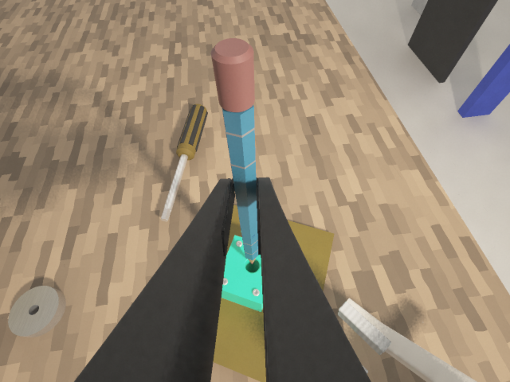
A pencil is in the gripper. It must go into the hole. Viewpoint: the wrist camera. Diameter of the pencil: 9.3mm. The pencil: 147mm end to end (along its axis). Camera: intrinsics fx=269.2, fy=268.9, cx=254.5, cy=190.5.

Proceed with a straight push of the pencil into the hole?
Yes. It's lined up and straight, so slide it straight in.

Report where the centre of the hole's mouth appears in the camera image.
[252, 265]

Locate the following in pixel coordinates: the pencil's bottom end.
[252, 262]

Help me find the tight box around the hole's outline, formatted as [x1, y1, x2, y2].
[244, 257, 259, 272]

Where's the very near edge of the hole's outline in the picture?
[252, 272]

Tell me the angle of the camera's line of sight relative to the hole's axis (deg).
17

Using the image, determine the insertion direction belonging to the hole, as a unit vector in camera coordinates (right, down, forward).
[0.02, 0.54, 0.84]

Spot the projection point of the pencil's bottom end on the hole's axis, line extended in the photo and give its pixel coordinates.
[251, 263]

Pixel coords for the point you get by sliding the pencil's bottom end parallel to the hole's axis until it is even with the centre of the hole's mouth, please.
[252, 264]
